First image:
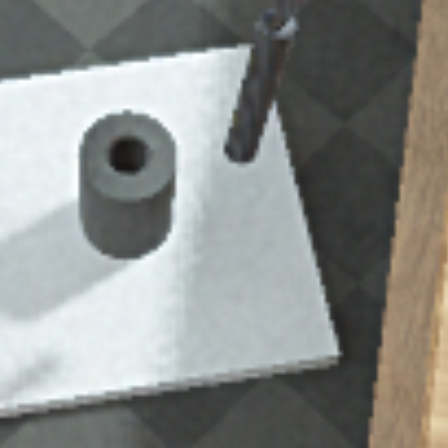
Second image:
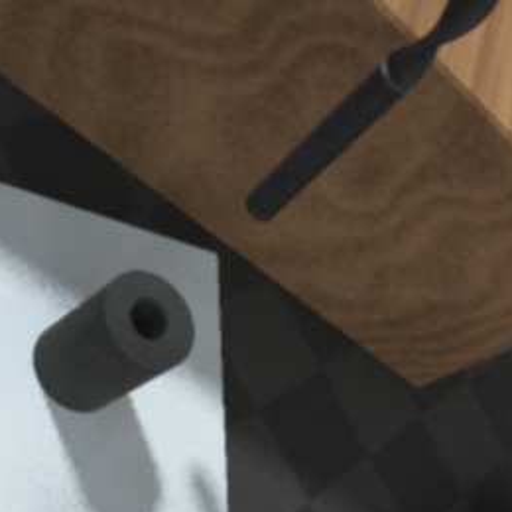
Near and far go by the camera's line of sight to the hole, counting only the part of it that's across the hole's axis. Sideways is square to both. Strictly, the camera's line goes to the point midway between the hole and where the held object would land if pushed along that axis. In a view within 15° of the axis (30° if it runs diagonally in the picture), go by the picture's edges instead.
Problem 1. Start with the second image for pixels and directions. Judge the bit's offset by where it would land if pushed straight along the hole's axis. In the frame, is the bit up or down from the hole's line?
It's up from the line in the frame.

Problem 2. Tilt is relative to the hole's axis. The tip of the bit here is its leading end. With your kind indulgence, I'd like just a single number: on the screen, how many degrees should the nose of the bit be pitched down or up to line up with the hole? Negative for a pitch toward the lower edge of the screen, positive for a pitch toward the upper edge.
+6°

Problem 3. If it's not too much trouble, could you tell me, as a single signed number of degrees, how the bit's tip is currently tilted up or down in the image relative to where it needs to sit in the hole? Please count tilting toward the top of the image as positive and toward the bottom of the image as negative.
-6°

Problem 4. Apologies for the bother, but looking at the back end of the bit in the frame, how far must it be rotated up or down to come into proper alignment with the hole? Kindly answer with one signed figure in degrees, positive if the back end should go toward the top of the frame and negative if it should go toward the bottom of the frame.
-6°

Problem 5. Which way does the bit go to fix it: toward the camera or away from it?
Toward the camera, 12.1 mm.

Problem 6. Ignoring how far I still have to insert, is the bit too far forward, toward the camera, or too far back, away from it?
It's too far back.
